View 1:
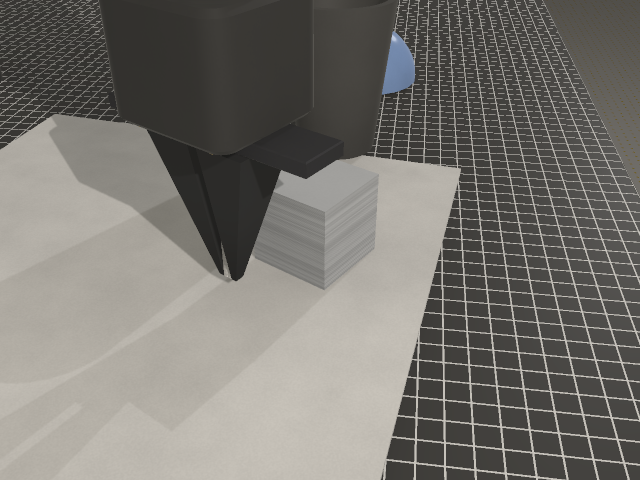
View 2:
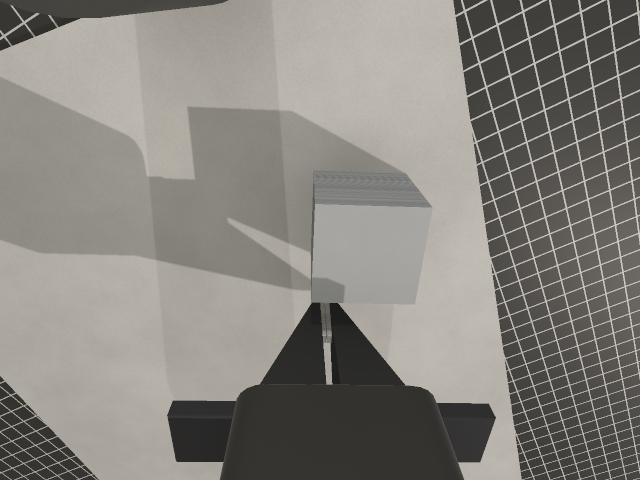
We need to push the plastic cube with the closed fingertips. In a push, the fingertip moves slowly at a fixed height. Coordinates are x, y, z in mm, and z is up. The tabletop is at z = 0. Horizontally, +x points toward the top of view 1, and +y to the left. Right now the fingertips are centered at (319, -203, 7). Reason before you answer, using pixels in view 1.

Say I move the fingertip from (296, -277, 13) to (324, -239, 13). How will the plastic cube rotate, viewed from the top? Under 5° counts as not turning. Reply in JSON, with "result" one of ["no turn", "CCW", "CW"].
Center of mass: (315, 217)
Path: (422, 300) to (321, 256)
Looking along the push, its line passes 15 mm left of the center of mass.
Pushing on the left turns it clockwise.
Answer: {"result": "CW"}
